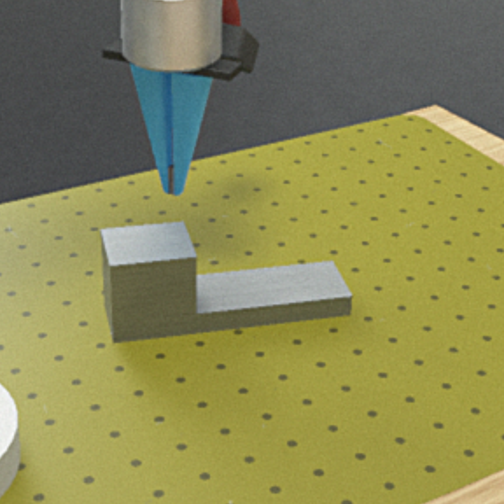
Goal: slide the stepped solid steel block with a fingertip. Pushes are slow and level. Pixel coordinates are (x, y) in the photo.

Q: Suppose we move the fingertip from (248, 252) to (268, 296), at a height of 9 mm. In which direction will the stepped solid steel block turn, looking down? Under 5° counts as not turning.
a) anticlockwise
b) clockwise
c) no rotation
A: b
